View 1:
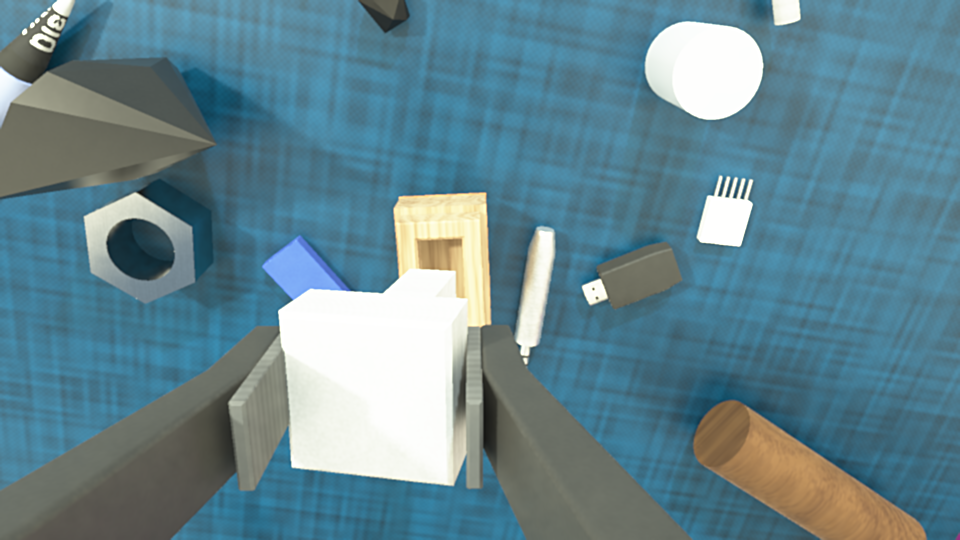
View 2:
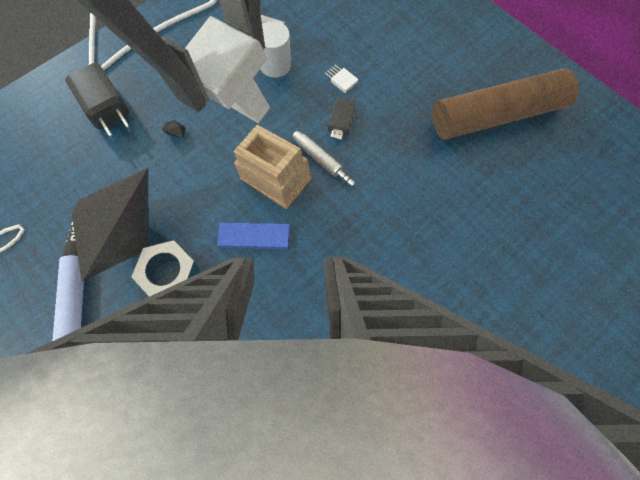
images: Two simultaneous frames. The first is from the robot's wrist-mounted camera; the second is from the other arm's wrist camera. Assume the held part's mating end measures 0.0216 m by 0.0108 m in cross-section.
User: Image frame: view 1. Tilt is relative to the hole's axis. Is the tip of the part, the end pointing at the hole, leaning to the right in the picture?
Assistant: Yes
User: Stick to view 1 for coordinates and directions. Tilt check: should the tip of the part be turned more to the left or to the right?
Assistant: left
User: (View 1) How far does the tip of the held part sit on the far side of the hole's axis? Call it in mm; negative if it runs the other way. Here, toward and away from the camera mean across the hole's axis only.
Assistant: -2.9
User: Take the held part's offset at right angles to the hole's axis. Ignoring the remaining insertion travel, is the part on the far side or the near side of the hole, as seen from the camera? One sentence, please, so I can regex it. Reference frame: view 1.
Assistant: It is on the near side.
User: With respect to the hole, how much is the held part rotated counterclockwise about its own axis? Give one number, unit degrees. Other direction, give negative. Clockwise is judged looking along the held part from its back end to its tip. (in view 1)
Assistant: -3
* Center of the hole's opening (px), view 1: (441, 279)
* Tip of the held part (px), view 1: (433, 314)
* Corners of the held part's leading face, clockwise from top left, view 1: (410, 269), (455, 271), (456, 358), (412, 355)
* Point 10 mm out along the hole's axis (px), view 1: (440, 290)
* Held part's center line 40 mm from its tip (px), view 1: (376, 387)
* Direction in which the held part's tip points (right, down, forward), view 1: [0.19, -0.26, 0.95]
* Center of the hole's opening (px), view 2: (266, 149)
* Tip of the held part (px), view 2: (249, 106)
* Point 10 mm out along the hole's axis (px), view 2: (263, 139)
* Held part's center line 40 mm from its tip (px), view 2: (218, 60)
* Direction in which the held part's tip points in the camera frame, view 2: [0.22, 0.26, 0.94]
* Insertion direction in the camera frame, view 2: [0.09, 0.41, 0.91]
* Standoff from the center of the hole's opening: 37.7 mm
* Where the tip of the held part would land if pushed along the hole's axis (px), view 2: (262, 147)
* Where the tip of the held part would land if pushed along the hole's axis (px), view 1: (440, 269)
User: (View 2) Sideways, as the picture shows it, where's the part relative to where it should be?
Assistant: Too far left
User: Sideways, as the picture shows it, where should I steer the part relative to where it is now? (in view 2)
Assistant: Further right
